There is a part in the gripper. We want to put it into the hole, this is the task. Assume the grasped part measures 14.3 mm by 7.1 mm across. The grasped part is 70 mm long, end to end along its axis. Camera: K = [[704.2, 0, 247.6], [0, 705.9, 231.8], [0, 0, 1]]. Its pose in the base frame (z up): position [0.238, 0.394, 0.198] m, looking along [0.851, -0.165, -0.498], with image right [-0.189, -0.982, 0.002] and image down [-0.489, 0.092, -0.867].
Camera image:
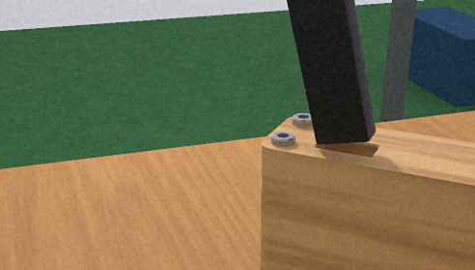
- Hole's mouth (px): (347, 146)
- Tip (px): (346, 137)
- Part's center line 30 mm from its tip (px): (324, 22)
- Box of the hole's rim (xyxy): [315, 136, 379, 156]
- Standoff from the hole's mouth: 3 mm
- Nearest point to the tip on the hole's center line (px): (348, 135)
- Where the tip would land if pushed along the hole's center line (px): (345, 148)
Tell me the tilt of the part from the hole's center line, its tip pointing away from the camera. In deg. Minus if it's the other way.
0
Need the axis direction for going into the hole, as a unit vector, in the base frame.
[0.00, 0.00, -1.00]
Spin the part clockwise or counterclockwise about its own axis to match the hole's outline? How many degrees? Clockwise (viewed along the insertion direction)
Counterclockwise, 1°
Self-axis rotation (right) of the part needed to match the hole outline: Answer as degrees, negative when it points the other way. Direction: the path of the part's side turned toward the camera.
1
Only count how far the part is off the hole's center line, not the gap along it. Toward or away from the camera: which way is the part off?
Toward the camera
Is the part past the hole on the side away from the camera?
No
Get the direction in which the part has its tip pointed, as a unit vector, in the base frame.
[-0.08, -0.23, -0.97]
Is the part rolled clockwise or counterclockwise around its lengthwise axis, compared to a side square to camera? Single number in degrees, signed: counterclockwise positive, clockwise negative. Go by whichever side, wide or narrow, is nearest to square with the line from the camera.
-22
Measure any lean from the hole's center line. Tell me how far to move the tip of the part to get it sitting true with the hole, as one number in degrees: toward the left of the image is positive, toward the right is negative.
14°
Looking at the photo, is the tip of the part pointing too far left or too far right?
It's pointing too far right.
